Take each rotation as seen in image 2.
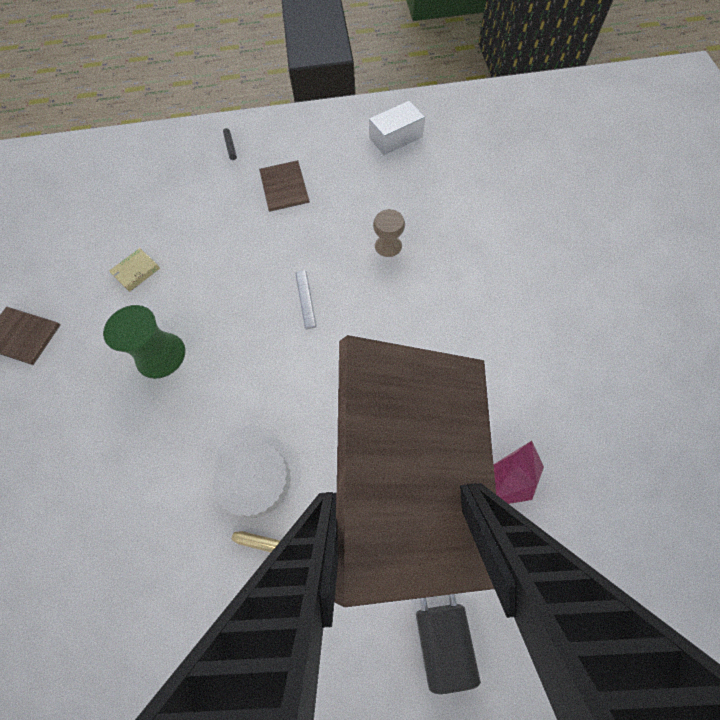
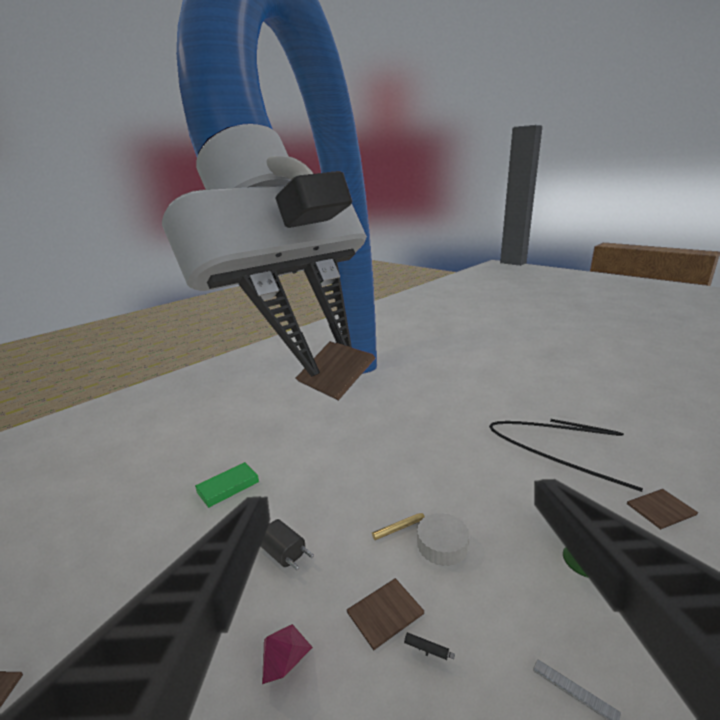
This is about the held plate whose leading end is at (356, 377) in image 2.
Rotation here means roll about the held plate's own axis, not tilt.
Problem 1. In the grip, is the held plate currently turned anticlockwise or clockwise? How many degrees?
30 degrees anticlockwise
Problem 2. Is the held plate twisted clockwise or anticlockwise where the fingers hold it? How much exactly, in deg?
30 degrees anticlockwise
